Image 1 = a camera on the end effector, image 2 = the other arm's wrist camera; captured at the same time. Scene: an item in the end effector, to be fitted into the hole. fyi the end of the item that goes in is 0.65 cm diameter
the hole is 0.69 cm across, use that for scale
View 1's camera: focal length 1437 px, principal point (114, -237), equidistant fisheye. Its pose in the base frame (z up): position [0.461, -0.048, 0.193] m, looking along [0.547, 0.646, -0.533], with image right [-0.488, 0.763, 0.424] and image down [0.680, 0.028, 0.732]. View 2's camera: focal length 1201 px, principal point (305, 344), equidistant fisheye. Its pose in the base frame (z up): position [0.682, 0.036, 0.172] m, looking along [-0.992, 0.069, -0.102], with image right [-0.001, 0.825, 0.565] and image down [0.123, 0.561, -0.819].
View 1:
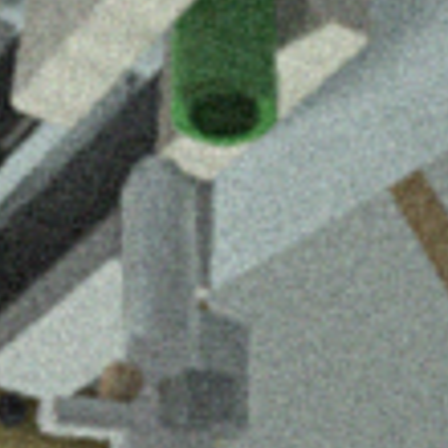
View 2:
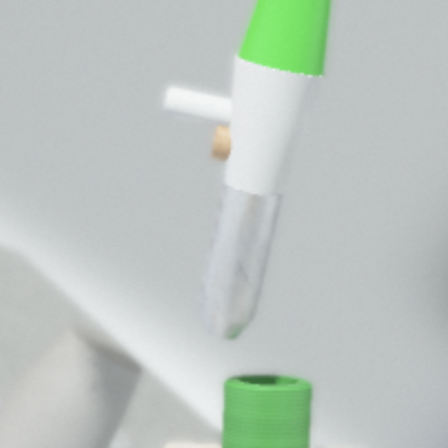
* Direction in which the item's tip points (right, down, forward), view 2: [-0.22, 0.92, 0.33]
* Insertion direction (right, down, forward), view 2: [-0.04, 0.99, 0.12]
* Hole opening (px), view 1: (225, 116)
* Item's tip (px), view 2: (221, 333)
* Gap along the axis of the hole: 5 mm
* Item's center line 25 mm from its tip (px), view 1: (163, 436)
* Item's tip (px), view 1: (157, 163)
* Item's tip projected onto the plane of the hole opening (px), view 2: (220, 382)
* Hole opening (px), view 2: (268, 380)
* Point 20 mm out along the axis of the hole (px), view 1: (226, 300)
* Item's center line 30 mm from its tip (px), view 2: (280, 66)

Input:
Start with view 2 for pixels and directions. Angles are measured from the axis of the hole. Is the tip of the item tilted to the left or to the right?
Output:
The tip is tilted to the left.

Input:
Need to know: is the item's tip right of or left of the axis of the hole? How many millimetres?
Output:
Left, 5 mm
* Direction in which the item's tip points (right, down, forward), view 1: [-0.01, -0.80, 0.60]
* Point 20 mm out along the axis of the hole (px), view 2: (274, 203)

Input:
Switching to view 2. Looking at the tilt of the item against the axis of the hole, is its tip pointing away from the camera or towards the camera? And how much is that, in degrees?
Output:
Away, 13°

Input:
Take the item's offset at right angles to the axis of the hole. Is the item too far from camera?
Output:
No
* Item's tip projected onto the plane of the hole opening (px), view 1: (158, 116)
